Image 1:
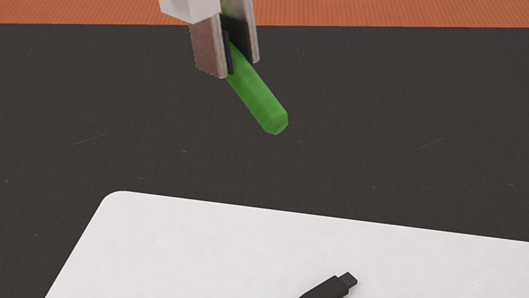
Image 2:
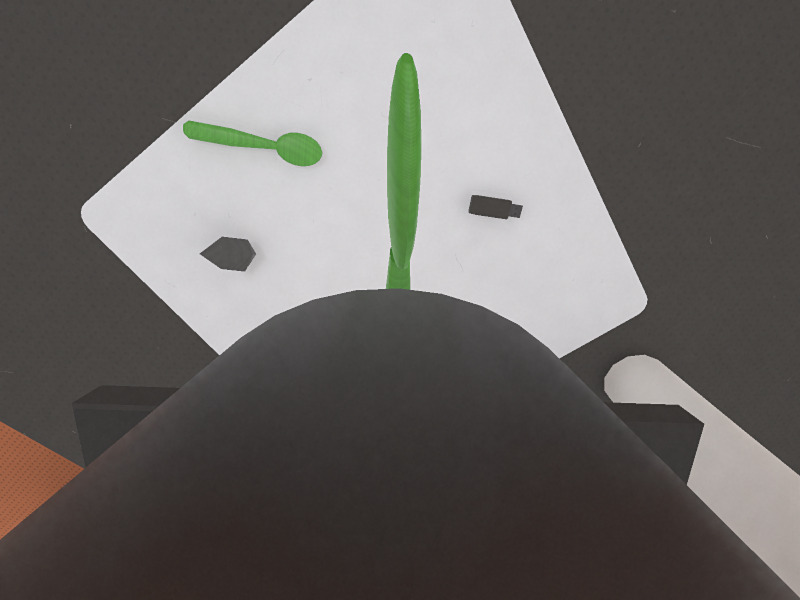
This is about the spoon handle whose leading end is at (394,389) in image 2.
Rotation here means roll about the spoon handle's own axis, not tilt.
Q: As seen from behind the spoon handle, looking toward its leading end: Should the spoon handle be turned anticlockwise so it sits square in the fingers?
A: No

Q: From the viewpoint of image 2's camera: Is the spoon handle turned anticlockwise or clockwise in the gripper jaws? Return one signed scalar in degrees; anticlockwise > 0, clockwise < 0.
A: 5
